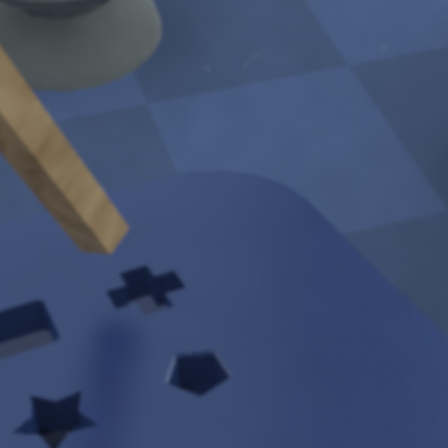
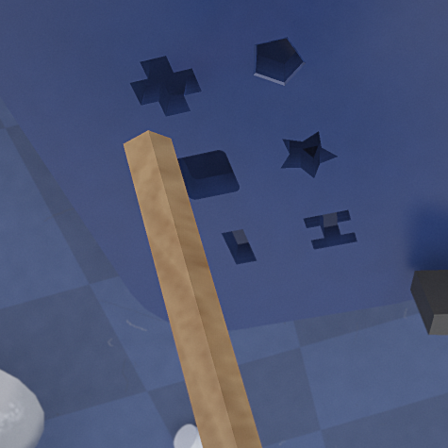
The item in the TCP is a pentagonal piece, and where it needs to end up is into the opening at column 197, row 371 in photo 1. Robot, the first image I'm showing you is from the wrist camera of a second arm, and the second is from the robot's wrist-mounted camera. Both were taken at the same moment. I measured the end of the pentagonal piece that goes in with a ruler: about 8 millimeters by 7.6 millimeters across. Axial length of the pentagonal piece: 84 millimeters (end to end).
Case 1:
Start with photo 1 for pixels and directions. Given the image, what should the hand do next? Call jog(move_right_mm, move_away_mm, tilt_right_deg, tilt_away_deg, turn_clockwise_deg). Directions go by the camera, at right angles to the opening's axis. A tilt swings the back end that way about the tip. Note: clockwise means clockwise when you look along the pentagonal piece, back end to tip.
jog(11.0, -21.4, 17, 19, 11)
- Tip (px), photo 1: (102, 233)
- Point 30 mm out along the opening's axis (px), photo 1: (182, 184)
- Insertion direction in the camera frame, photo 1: [0.11, 0.80, 0.59]
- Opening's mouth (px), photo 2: (277, 61)
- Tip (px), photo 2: (147, 145)
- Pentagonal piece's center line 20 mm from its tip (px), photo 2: (175, 249)
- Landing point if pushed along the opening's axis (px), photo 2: (154, 112)
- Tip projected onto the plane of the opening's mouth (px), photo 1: (110, 283)
